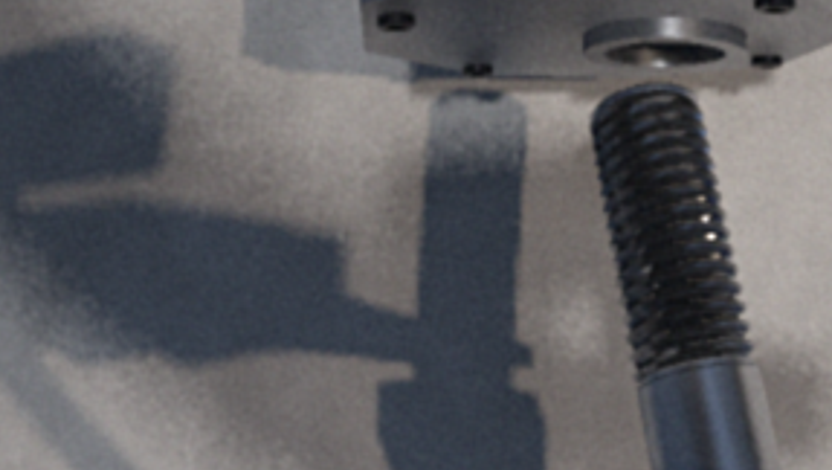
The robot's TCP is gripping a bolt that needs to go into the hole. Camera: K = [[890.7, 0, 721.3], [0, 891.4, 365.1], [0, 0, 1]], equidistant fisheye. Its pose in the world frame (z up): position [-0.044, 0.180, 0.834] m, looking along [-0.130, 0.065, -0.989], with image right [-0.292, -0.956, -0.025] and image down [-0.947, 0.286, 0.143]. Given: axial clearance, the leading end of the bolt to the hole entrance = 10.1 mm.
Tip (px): (643, 110)
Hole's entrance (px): (665, 54)
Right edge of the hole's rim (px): (726, 55)
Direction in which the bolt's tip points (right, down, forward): [-0.20, -0.95, 0.23]
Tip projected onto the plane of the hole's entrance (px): (644, 54)

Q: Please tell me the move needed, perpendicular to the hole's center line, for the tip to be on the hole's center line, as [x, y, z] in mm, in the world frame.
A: [-1.0, -3.4, -0.7]

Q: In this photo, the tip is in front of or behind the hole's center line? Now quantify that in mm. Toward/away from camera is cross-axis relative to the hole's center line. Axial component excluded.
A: Unclear from this view: somewhere between 9.0 mm in front and 2.0 mm behind. A closer look or another angle would help.

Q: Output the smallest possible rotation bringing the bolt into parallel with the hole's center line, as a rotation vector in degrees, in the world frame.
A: [-6, -20, -12]

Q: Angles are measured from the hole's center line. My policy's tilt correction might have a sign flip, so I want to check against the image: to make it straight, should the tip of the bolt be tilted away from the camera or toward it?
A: The tip should be tilted toward the camera.

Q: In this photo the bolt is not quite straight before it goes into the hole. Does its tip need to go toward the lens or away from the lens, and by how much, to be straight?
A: Toward the lens, 22°

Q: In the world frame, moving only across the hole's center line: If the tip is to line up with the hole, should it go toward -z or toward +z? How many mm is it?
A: Can't tell exactly from this view: probably between 8.0 mm -z and 2.0 mm +z. I'd look again from closer, or from another side.
